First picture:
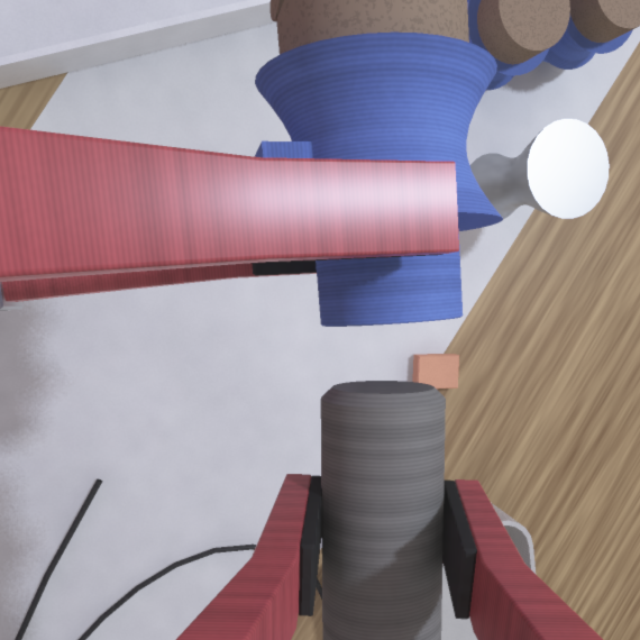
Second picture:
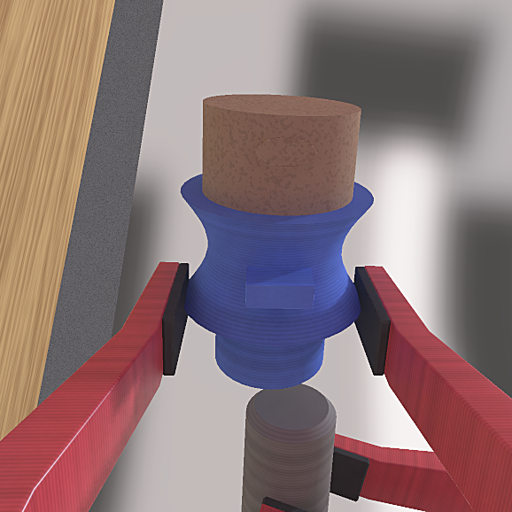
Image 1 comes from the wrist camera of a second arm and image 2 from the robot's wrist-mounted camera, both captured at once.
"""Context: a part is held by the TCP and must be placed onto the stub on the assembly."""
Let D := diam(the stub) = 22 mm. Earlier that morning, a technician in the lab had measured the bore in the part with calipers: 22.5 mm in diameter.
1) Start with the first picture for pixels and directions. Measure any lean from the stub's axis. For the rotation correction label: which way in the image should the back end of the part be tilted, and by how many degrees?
Right, 4°
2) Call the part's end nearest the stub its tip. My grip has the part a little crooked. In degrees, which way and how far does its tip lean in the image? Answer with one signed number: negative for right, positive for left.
-4°
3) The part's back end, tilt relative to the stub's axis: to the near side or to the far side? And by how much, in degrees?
1° to the near side
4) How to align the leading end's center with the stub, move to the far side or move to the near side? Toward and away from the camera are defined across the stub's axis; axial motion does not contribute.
near side
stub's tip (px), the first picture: (383, 386)
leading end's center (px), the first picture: (392, 321)
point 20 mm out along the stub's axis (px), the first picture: (383, 271)
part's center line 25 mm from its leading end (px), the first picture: (382, 181)
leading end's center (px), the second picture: (269, 354)
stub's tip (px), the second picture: (291, 404)
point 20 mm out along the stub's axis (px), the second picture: (296, 329)
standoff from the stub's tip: 11.4 mm
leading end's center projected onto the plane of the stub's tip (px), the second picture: (267, 395)
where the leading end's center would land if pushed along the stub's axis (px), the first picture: (391, 382)
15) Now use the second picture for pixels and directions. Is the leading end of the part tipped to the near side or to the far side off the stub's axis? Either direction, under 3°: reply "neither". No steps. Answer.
far side
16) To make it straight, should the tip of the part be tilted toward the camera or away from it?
The tip should be tilted 4° toward the camera.
